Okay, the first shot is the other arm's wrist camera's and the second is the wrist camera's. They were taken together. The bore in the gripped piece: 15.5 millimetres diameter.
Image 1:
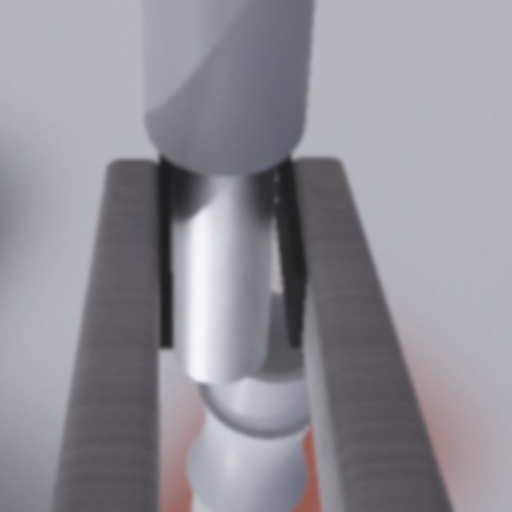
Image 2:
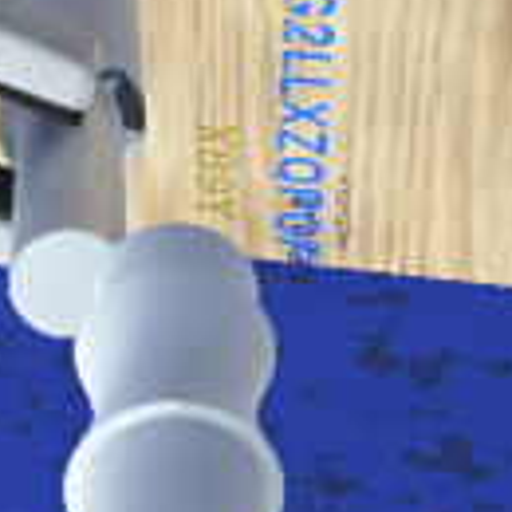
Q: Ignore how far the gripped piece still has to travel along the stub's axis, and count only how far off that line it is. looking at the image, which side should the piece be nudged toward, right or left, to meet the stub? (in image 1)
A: left
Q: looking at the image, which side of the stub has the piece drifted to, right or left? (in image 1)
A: right
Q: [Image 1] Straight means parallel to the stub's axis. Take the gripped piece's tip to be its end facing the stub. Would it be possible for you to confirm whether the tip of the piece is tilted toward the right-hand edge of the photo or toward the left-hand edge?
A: It is tilted toward the right-hand edge.
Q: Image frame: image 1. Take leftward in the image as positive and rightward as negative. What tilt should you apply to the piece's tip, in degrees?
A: 4.4°
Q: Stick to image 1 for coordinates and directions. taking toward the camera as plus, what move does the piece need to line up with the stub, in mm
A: +10.4 mm
